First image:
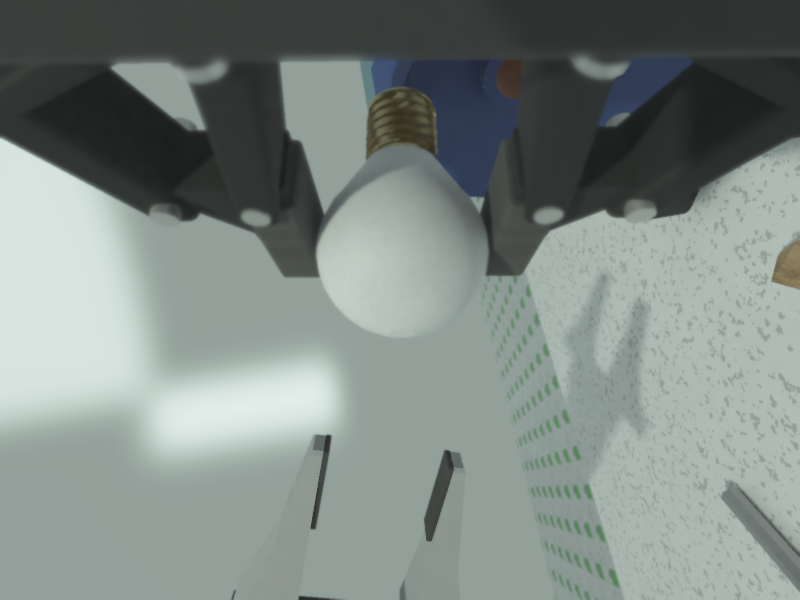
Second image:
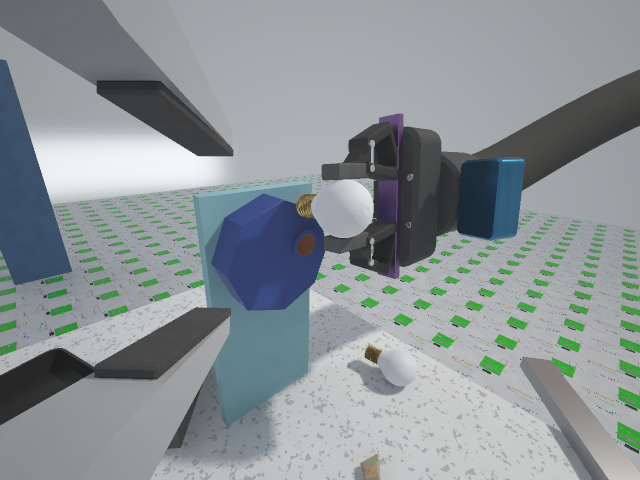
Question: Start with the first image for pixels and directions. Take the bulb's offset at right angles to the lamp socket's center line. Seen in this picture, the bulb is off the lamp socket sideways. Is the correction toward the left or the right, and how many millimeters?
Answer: Toward the right, 32.3 mm
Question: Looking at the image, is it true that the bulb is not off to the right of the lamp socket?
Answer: Yes
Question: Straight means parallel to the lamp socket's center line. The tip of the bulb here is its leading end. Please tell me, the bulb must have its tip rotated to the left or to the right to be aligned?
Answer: To the left.
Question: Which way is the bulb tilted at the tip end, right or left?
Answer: Right
